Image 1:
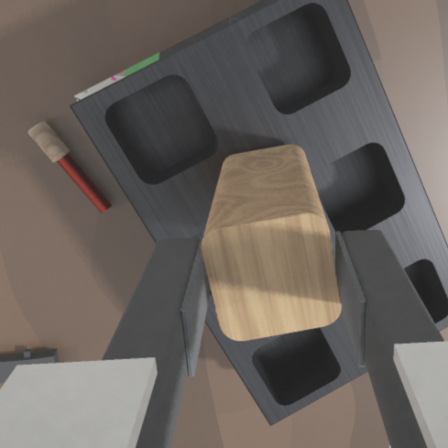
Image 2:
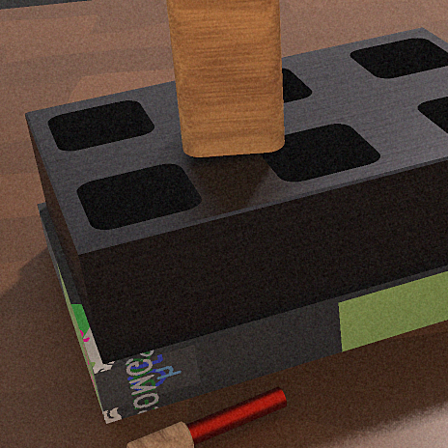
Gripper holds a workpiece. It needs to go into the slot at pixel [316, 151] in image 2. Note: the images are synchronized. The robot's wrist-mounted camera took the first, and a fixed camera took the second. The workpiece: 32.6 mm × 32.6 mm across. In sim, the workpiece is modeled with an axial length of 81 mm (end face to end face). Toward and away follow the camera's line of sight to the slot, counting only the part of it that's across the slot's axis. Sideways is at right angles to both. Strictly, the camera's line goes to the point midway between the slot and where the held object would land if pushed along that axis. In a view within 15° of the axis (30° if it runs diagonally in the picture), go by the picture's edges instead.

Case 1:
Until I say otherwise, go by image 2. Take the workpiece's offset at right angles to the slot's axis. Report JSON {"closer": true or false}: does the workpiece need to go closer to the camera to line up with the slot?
{"closer": true}
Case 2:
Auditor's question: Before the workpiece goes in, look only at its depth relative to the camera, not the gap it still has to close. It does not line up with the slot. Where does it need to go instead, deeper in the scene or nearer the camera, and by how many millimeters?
Nearer the camera, 17.8 mm
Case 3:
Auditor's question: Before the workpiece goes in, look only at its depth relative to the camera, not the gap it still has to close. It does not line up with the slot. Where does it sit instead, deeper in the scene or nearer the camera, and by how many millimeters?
Deeper in the scene, 17.8 mm
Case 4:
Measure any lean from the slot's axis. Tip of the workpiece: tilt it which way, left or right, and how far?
3° to the right
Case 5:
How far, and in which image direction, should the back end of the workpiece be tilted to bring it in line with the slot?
3° to the left
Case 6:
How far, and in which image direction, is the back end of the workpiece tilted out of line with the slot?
3° to the right
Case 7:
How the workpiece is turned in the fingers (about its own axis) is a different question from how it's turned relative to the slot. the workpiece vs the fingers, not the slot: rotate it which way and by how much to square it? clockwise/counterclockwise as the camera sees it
clockwise, 8°
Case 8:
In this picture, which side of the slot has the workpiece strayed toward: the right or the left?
It has strayed toward the left.
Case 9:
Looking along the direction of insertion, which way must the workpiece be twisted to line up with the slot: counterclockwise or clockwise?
counterclockwise
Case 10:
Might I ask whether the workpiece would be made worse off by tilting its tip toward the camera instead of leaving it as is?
No
